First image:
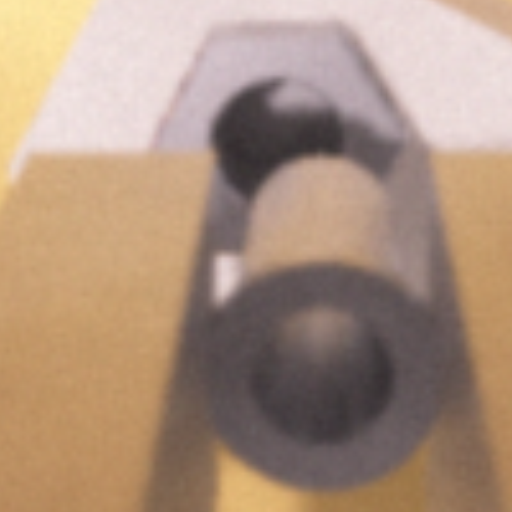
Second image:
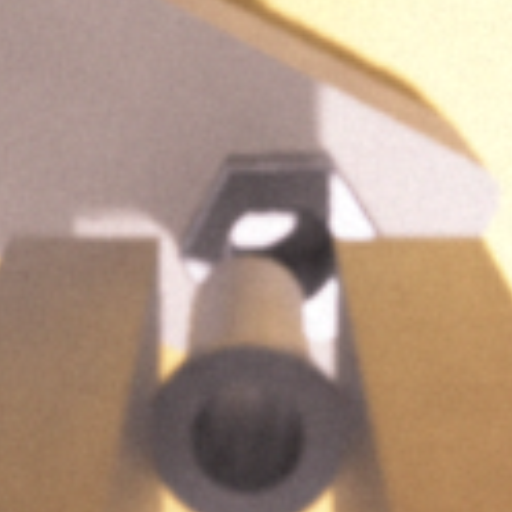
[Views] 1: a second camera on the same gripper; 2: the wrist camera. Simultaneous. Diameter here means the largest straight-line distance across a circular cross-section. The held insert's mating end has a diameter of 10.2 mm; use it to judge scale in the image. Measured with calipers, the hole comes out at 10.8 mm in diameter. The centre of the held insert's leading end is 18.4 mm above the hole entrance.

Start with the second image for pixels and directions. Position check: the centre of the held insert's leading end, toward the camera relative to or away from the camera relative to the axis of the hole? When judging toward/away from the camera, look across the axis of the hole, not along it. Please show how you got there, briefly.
The second image: tip at x=247, y=312, hole at x=282, y=255
The first image: tip at x=322, y=227, hole at x=278, y=146
Let g be the gap along the axis, d the offset away from the second image's camera, and s the offset to the right in the second image
s ≈ -3.6 mm
In the second image it looks 4.6 mm out along the axis: 0.3 g + 0.95 d + 0.04 s = 4.6
In the first image it looks 5.2 mm out along the axis: 0.28 g - 0.94 d + 0.18 s = 5.2
Solving: g = 18.3 mm, d = -0.8 mm
Answer: toward

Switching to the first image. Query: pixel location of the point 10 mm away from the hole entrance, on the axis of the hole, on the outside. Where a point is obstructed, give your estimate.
x=274, y=183

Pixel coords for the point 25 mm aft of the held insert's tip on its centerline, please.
x=322, y=370

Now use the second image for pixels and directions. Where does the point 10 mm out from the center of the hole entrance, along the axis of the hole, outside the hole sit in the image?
x=286, y=287

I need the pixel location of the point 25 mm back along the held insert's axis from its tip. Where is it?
x=247, y=432

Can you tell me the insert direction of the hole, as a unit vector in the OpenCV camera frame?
[-0.01, -0.17, 0.99]

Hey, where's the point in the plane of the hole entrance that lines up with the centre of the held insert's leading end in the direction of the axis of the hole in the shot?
x=246, y=250

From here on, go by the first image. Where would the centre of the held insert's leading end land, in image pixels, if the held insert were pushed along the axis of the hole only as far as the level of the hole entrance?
x=324, y=153
